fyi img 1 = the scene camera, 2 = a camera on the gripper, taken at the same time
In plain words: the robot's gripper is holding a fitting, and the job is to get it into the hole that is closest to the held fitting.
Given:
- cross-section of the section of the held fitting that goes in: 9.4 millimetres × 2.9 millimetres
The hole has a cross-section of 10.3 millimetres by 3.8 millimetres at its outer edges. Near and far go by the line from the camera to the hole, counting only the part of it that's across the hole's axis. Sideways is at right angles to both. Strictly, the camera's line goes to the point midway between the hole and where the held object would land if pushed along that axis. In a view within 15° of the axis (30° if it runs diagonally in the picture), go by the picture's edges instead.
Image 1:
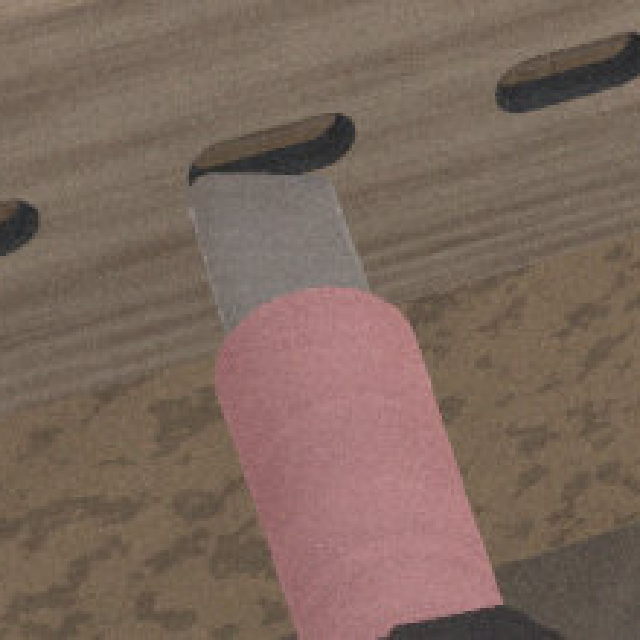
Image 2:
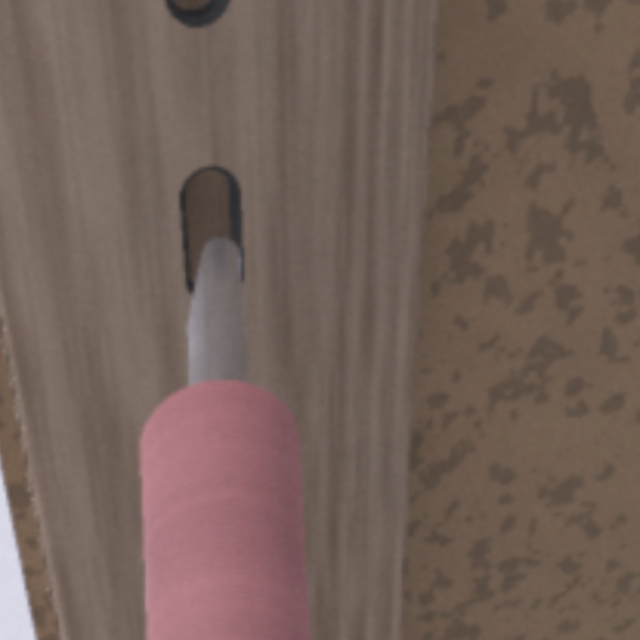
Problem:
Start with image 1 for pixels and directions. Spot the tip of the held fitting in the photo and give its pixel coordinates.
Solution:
(259, 192)

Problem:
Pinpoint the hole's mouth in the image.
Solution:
(272, 154)

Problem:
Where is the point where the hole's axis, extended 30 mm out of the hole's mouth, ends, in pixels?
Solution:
(451, 501)

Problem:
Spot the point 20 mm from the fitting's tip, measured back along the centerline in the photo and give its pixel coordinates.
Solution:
(322, 384)

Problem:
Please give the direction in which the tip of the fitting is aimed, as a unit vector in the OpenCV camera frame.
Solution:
[-0.24, -0.46, 0.85]

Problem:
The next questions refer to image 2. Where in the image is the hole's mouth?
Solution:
(212, 238)

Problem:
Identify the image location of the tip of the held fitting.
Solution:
(213, 288)

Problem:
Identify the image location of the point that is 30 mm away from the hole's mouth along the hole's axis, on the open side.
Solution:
(317, 442)

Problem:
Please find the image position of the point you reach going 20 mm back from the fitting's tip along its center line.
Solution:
(220, 465)

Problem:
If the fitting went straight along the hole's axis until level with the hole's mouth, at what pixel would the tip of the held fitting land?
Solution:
(202, 266)

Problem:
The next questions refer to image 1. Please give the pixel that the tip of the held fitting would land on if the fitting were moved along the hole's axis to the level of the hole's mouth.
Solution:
(239, 153)

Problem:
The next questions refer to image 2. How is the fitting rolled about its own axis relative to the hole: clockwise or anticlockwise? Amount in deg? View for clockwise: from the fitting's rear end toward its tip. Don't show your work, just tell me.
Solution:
12° clockwise

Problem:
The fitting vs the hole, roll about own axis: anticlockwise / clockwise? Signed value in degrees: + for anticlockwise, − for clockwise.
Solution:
-12

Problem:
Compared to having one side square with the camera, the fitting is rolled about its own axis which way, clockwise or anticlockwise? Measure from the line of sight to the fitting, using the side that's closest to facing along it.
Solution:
Clockwise

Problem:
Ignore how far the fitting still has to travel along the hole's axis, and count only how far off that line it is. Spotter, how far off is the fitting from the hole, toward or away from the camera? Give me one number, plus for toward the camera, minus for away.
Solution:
-1.7 mm

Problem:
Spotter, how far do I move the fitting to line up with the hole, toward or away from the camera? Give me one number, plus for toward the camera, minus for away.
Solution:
+1.7 mm

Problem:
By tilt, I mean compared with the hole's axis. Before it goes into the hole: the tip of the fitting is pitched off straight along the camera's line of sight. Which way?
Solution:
Toward the lens

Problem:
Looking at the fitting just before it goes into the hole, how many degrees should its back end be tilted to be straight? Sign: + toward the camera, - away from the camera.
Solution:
+4°

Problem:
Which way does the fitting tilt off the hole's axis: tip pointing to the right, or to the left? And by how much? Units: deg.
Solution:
14° right

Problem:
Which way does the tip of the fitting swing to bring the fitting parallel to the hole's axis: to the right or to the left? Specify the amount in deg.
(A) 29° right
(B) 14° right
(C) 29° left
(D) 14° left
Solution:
D
